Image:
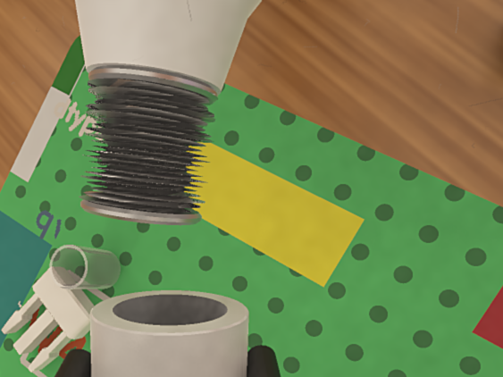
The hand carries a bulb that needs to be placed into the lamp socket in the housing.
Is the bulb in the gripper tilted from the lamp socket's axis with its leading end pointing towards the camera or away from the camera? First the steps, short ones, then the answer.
If it were straight, the bulb would be seen about 87° from end-on
It's seen about 83° from end-on
Its tail end leans 87 - 83 = 4° towards the camera, so its leading end points away from the camera
So: away
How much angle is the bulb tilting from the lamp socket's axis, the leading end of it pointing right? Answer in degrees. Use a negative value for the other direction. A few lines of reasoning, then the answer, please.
Leading end at (142, 215)
30 mm back along its center line: (157, 60)
If it were straight, that would be at (140, 61)
The difference has a component of 16.6 px right
At about 5.18 px/mm, that's 16.6 / 5.18 = 3.2 mm
Its tail end leans asin(3.2 / 30) = 6° that way, so its leading end points left
So: -6
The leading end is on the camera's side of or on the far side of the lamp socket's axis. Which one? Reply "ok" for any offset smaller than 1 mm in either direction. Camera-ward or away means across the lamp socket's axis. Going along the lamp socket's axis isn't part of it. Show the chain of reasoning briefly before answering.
Leading end at (142, 215), lamp socket at (170, 307)
Gap along the axis ≈ 22.6 mm
Pushed straight in, it lands at (142, 318)
Its miss has a component of 10.6 px towards the camera
Scale that way ≈ 1.23 px/mm
Offset = 10.6 / 1.23 = 8.6 mm
So: camera's side
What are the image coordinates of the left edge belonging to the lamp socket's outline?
(112, 308)
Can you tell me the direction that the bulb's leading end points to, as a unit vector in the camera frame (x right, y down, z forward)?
[-0.13, 0.97, 0.23]
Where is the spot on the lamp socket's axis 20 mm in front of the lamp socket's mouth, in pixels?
(171, 224)
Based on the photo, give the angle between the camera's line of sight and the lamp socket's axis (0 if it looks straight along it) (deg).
74
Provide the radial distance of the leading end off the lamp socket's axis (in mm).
10.7
